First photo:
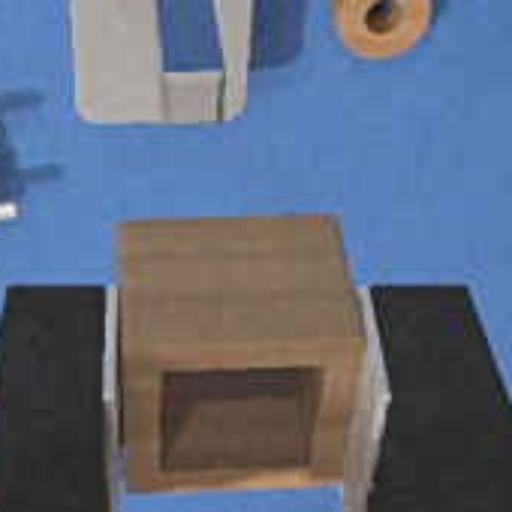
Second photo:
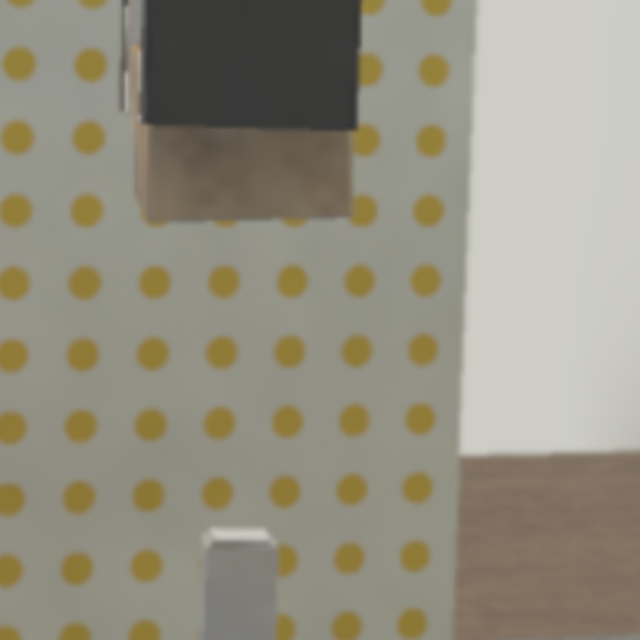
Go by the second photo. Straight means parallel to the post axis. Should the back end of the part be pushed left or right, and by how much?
Right, 3°
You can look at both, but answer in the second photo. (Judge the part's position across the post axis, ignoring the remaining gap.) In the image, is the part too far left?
Yes
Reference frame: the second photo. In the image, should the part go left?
No
